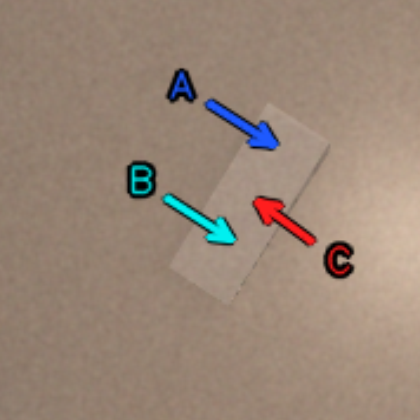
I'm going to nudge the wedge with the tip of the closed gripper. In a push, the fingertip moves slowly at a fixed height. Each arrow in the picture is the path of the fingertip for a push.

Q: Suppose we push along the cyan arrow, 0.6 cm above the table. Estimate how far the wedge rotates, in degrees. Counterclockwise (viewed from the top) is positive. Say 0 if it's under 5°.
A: 27
